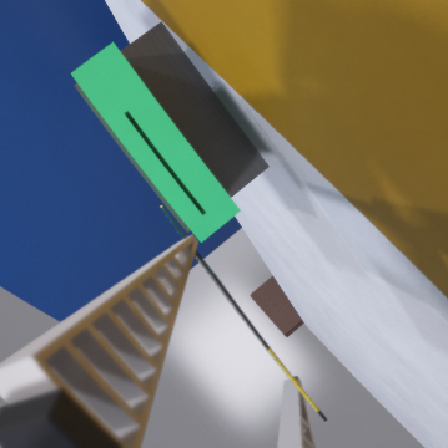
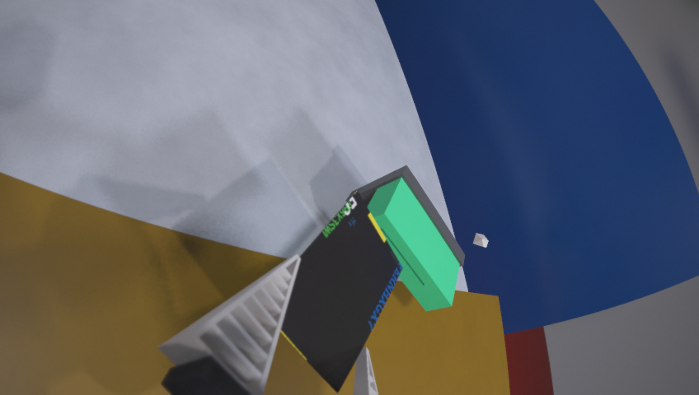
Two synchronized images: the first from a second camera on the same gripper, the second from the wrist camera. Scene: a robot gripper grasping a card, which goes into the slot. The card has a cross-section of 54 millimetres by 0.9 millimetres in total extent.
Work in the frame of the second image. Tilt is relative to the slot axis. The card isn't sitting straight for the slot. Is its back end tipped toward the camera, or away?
Toward
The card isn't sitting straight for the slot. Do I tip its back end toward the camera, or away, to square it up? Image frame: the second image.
Away
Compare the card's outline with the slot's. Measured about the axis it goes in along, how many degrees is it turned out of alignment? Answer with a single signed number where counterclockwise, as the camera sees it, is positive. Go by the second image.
-4 degrees
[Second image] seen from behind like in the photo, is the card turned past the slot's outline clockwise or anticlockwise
clockwise
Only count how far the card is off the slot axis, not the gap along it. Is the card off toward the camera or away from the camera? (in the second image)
toward the camera
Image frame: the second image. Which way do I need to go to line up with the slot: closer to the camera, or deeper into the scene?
Deeper into the scene.
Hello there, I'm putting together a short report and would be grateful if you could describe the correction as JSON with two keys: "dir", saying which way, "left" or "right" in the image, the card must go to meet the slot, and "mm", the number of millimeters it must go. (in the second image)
{"dir": "right", "mm": 19}
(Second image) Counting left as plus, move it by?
-19 mm
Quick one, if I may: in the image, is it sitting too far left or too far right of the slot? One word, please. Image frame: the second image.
left
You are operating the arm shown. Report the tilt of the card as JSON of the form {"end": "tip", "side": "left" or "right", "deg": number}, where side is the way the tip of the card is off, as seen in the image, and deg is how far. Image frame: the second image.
{"end": "tip", "side": "right", "deg": 4}
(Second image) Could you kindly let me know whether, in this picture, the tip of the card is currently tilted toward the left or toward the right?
The tip is tilted toward the right.
